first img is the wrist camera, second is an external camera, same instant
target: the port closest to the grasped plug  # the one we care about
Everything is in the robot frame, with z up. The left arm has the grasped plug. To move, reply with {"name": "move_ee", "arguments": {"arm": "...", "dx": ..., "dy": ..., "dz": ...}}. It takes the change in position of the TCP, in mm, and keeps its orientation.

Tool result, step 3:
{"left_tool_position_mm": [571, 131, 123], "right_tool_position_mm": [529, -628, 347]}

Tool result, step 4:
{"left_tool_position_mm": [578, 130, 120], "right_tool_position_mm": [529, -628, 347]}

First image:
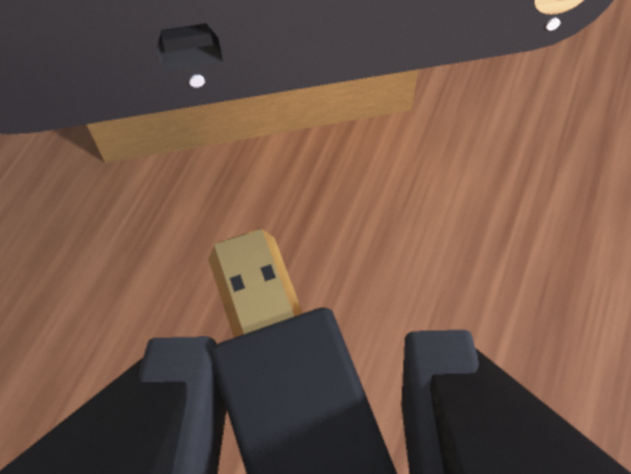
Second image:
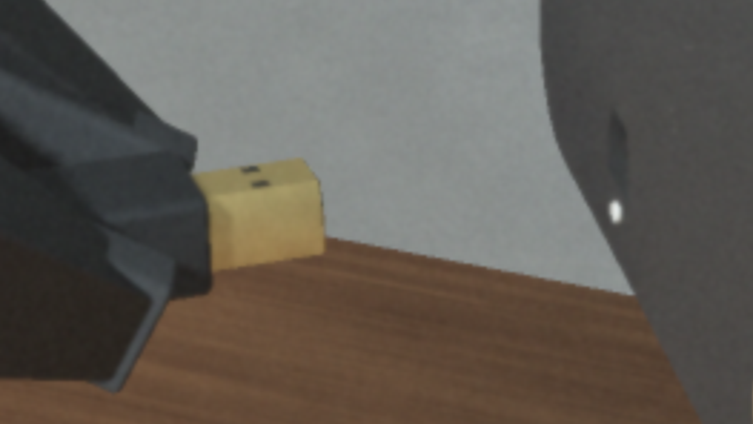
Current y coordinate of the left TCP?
130 mm
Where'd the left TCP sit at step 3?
[571, 131, 123]
